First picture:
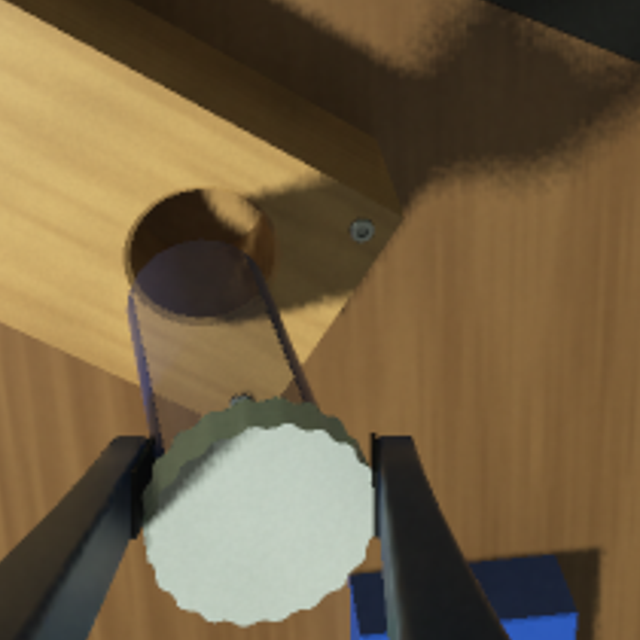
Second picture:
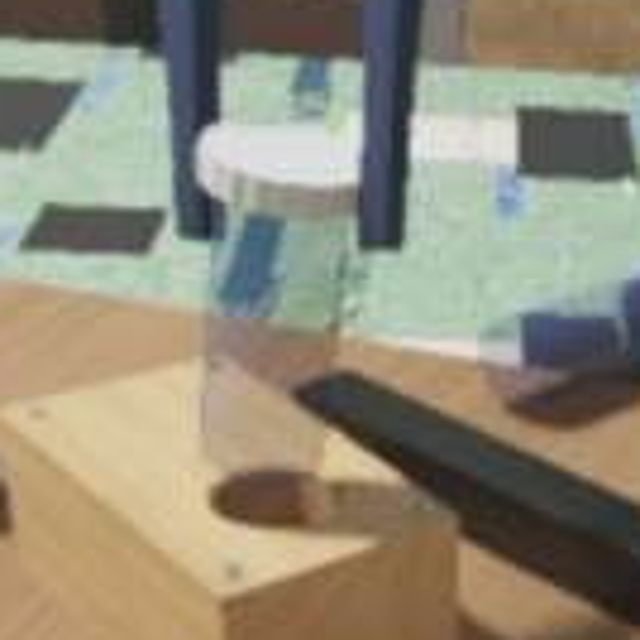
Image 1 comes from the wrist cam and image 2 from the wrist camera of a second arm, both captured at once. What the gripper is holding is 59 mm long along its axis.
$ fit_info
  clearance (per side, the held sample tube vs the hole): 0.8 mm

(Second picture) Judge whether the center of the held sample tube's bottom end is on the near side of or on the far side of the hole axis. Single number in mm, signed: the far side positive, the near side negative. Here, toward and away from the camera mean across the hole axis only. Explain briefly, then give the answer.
The second picture: tip at (261, 456), hole at (276, 494)
The first picture: tip at (197, 301), hole at (203, 257)
Let g be the gap along the axis, d the offset away from the second picture's camera, and s the offset to the right in the second picture
s ≈ -2.4 mm
In the second picture it looks 7.3 mm out along the axis: 0.88 g + 0.48 d = 7.3
In the first picture it looks 7.2 mm out along the axis: 0.46 g - 0.78 d - 0.42 s = 7.2
Solving: g = 9.6 mm, d = -2.3 mm
=> -2.3
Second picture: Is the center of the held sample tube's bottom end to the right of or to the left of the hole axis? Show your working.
Tip at (261, 456), hole at (276, 494)
Gap along the axis ≈ 9.5 mm
Pushed straight in, it lands at (264, 500)
Its miss has a component of 13.1 px left
Scale that way ≈ 5.37 px/mm
Offset = 13.1 / 5.37 = 2.4 mm
=> Left
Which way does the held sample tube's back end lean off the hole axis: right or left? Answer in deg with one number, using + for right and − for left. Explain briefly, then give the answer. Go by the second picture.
Tip at (261, 456)
50 mm back along its center line: (283, 204)
If it were straight, that would be at (244, 197)
The difference has a component of 38.5 px right
At about 5.96 px/mm, that's 38.5 / 5.96 = 6.5 mm
Its back end leans asin(6.5 / 50) = 7° that way, so its tip points left
=> 7
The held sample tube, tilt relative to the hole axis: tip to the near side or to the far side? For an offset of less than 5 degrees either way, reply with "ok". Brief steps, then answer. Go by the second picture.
If it were straight, the held sample tube would be seen about 62° from end-on
It's seen about 60° from end-on
Its back end leans 62 - 60 = 2° to the near side, so its tip points to the far side
=> ok
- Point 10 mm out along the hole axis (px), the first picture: (203, 285)
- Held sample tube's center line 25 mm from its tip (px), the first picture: (221, 380)
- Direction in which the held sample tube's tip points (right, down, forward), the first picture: [-0.26, -0.31, 0.91]
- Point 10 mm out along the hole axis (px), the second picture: (274, 448)
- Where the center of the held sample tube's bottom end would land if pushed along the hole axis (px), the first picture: (197, 273)
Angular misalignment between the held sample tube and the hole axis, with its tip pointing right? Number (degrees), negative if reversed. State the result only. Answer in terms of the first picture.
-8
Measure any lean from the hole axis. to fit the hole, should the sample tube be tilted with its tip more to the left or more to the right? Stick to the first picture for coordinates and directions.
right
